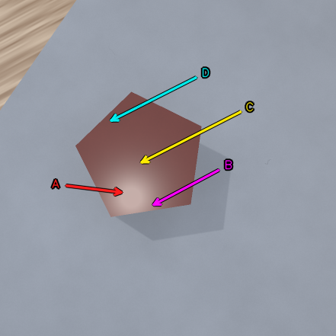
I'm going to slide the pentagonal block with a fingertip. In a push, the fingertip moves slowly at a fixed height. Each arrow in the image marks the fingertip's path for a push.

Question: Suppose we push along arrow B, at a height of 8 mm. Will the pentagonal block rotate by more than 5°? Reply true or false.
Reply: true
